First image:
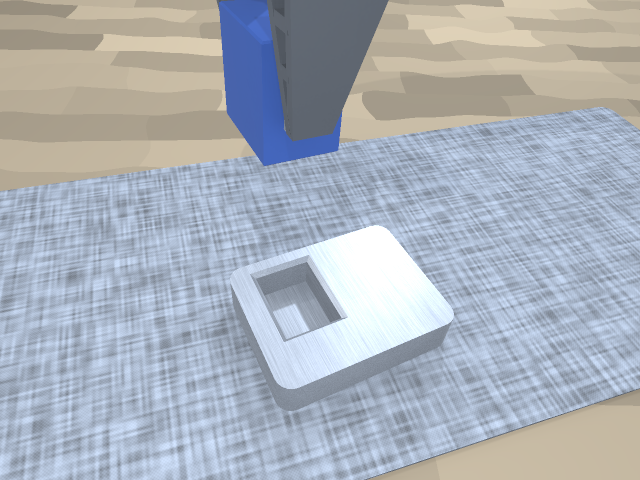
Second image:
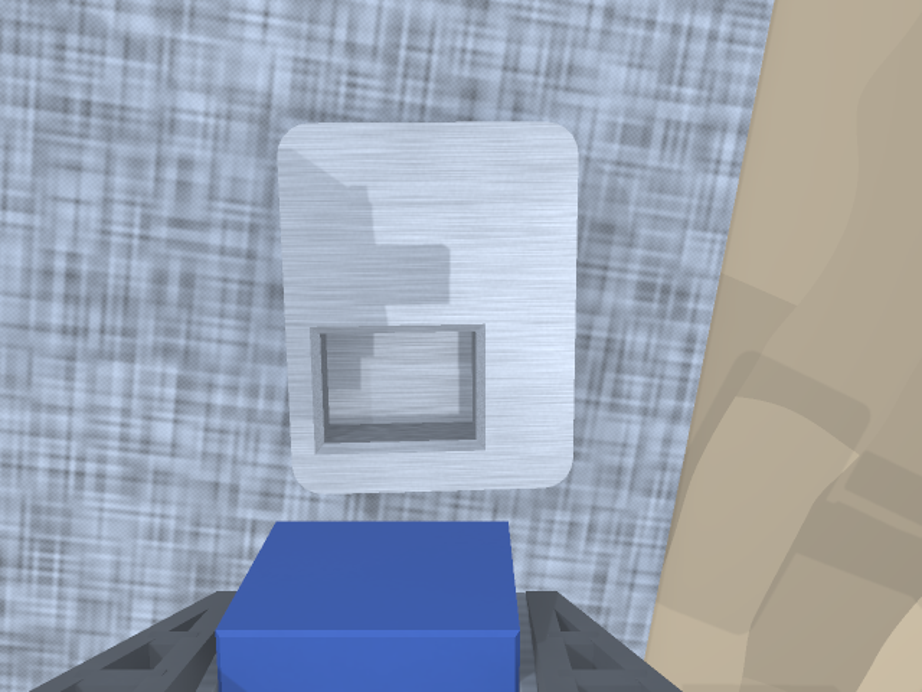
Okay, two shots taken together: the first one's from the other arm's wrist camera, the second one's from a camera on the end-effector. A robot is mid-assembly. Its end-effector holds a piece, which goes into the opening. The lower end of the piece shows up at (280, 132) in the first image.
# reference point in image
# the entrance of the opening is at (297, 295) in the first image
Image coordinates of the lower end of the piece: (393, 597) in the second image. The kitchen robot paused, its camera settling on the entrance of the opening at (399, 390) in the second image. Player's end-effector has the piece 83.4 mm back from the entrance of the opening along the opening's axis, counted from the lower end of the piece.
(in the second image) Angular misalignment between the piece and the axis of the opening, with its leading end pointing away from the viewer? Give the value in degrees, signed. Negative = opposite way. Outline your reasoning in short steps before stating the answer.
If it were straight, the piece would be seen about 27° from end-on
It's seen about 25° from end-on
Its rear end leans 27 - 25 = 2° toward the viewer, so its leading end points away from the viewer
=> 2

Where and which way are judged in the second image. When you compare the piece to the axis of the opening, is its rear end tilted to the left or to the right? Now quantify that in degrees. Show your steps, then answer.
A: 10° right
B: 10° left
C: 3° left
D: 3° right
Leading end at (393, 597)
20 mm back along its center line: (380, 669)
If it were straight, that would be at (390, 675)
The difference has a component of 10.5 px to the left
At about 8.4 px/mm, that's 10.5 / 8.4 = 1.2 mm
Its rear end leans asin(1.2 / 20) = 3° that way, so its leading end points to the right
=> C

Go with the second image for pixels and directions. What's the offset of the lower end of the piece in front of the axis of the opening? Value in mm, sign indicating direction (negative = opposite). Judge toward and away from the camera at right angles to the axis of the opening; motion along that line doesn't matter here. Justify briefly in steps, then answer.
The second image: leading end at (393, 597), opening at (399, 390)
The first image: leading end at (280, 132), opening at (297, 295)
Let g be the gap along the axis, d the offset away from the second image's camera, and s the offset to the right in the second image
s ≈ 0.5 mm
In the second image it looks 28.9 mm out along the axis: 0.26 g + 0.97 d = 28.9
In the first image it looks 48.2 mm out along the axis: 0.61 g - 0.3 d - 0.73 s = 48.2
Solving: g = 83.3 mm, d = 7.5 mm
=> -7.5

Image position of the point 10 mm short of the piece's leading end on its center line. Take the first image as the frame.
(280, 101)

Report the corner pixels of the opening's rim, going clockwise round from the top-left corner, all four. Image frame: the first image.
(255, 275), (307, 259), (342, 315), (286, 336)

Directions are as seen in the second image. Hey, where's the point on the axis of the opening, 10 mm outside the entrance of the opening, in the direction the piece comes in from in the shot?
(398, 402)

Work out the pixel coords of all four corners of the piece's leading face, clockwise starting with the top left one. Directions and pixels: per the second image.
(280, 523), (504, 523), (503, 669), (286, 669)

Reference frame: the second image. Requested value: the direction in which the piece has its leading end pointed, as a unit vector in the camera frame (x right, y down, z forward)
[0.00, -0.18, 0.98]

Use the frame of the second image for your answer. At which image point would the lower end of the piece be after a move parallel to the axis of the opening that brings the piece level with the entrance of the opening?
(400, 422)

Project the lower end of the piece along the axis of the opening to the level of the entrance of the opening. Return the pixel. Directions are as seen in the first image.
(281, 300)
